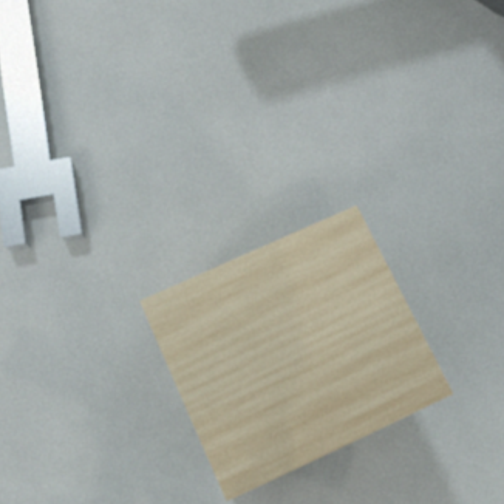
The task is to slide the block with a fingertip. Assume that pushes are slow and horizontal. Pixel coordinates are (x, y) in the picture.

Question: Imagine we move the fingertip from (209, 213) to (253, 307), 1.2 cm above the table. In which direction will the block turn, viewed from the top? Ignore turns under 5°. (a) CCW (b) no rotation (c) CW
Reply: b
